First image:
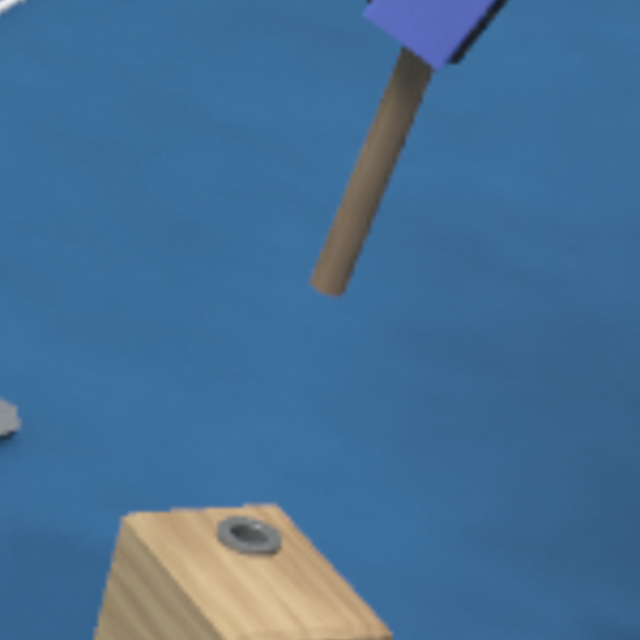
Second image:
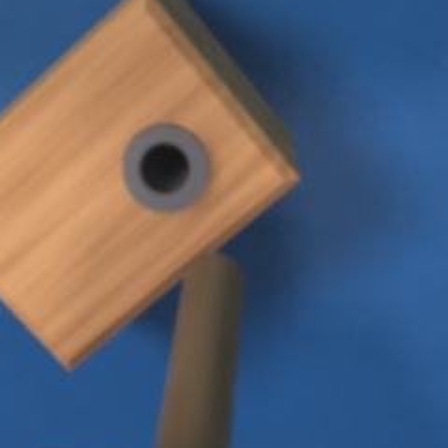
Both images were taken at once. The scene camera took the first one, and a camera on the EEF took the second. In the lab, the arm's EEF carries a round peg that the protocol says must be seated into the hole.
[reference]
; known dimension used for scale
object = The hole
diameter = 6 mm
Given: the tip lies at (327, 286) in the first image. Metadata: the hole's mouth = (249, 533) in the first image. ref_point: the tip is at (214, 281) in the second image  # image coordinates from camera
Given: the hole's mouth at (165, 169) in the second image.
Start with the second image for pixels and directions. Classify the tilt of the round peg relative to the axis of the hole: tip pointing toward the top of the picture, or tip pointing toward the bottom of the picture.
up
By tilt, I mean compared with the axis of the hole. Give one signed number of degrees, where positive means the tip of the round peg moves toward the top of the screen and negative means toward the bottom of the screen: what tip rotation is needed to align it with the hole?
-7
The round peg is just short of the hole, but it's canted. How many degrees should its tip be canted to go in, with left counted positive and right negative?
+2°
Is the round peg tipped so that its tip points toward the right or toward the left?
Its tip points toward the right.
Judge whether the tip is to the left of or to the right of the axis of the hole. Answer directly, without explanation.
right
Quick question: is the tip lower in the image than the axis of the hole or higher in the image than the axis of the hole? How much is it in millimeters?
2 mm lower
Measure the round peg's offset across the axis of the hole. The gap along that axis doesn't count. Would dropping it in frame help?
No
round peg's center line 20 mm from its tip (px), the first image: (370, 178)
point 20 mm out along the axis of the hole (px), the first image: (277, 425)
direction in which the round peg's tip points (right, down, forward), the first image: [-0.24, 0.82, 0.53]
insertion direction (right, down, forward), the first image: [-0.14, 0.87, 0.47]
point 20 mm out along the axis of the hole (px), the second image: (157, 207)
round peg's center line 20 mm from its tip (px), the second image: (202, 376)
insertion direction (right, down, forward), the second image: [-0.01, -0.44, 0.90]
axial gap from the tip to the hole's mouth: 43 mm
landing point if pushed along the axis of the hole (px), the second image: (217, 183)
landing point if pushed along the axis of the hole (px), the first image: (267, 519)
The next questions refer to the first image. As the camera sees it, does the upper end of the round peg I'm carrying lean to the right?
Yes
